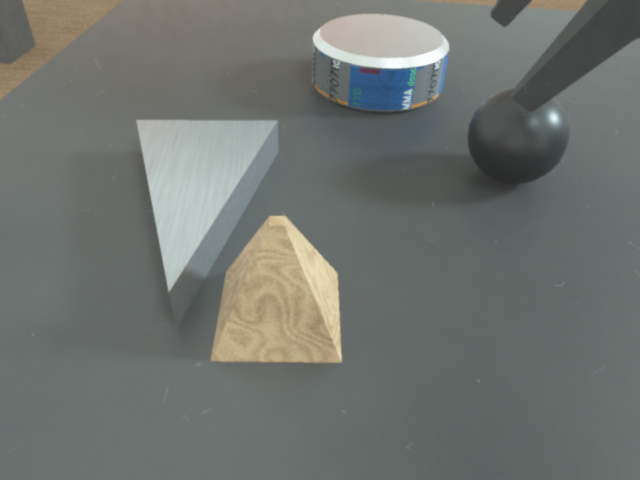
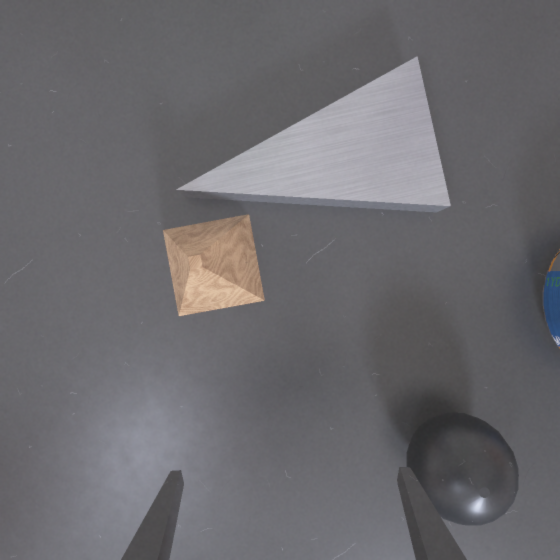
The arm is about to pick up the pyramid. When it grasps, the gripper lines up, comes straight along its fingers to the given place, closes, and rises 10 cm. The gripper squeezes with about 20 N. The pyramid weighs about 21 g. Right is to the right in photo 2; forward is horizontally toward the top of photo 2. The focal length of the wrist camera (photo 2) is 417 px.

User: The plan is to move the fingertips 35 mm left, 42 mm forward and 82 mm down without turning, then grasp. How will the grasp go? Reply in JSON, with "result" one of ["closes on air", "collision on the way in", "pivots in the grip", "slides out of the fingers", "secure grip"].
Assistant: {"result": "closes on air"}

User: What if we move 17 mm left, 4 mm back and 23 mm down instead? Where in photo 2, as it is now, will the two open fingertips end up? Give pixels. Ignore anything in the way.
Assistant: (150, 457) and (332, 454)

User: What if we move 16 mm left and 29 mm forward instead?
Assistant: (131, 380) and (346, 376)
